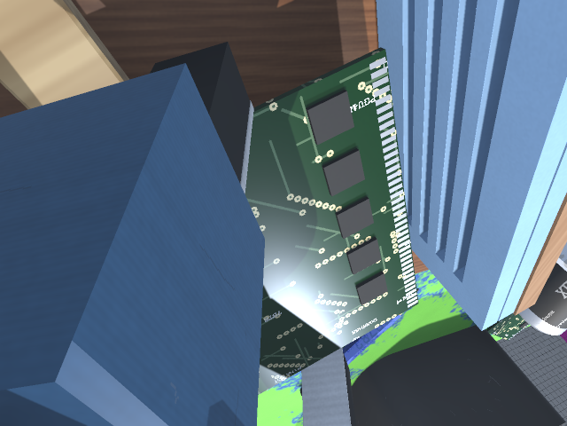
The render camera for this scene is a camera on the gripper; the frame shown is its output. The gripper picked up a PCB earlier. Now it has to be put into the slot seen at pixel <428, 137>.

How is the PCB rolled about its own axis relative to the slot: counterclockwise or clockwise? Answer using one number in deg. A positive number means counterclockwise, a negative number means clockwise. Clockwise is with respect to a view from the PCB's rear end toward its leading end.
+10
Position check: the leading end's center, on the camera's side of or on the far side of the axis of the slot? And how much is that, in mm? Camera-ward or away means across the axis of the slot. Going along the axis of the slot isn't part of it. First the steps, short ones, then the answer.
Leading end at [404, 206], slot at [428, 137]
Gap along the axis ≈ 9.3 mm
Pushed straight in, it lands at [435, 189]
Its miss has a component of 18.6 px away from the camera
Scale that way ≈ 1.88 px/mm
Offset = 18.6 / 1.88 = 9.9 mm
So: far side, 9.9 mm
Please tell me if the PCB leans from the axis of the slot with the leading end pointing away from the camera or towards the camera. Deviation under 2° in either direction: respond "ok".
ok
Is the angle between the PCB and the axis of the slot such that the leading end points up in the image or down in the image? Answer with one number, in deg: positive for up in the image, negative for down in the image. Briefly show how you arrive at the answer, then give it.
Leading end at [404, 206]
30 mm back along its center line: [301, 261]
If it were straight, that would be at [301, 261]
The difference has a component of 0.3 px up in the image
At about 4.09 px/mm, that's 0.3 / 4.09 = 0.1 mm
Its rear end leans asin(0.1 / 30) = 0° that way
So: 0
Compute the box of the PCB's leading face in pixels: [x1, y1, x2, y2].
[382, 56, 418, 299]
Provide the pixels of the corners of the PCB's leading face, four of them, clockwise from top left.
[382, 56], [387, 58], [418, 299], [415, 296]
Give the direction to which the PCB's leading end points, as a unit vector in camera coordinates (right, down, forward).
[0.88, -0.45, 0.12]
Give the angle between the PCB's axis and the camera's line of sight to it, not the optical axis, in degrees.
69°
